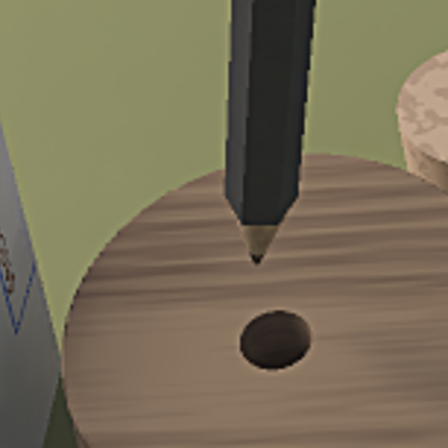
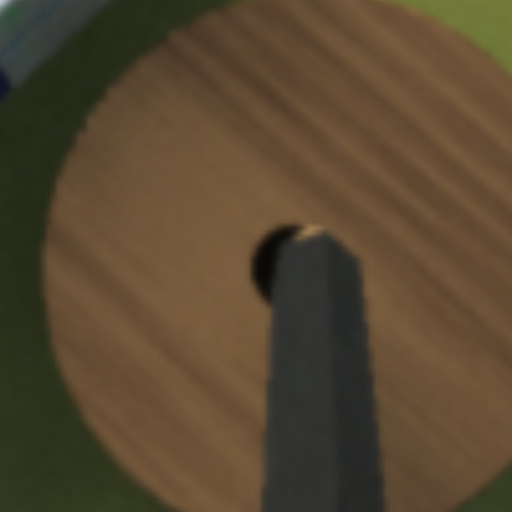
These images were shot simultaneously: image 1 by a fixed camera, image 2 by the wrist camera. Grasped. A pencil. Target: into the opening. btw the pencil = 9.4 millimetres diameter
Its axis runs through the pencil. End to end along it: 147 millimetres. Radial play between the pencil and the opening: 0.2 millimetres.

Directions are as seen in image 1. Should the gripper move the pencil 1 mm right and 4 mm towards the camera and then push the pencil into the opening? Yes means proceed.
No. Tilt the pencil's tail end 6° left and 16° away from the camera, pivoting on its leading end. Then make that move, and guide it straight in.
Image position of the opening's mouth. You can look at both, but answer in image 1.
(275, 340)
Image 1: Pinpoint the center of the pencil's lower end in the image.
(256, 261)
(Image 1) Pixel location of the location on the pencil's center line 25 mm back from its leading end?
(262, 178)
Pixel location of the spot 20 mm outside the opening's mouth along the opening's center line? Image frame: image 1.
(259, 244)
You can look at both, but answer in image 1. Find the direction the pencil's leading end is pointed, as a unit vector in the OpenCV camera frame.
[-0.11, 0.58, 0.80]
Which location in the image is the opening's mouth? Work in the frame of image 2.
(293, 268)
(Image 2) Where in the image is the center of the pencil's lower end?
(315, 225)
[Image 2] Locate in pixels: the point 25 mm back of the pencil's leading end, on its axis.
(316, 289)
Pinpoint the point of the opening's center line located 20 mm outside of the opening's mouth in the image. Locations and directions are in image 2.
(305, 262)
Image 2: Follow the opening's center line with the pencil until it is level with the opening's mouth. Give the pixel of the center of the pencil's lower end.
(308, 229)
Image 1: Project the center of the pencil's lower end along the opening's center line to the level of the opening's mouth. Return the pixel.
(265, 315)
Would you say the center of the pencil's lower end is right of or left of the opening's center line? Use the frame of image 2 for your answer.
right
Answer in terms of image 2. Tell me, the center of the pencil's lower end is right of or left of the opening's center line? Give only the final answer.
right
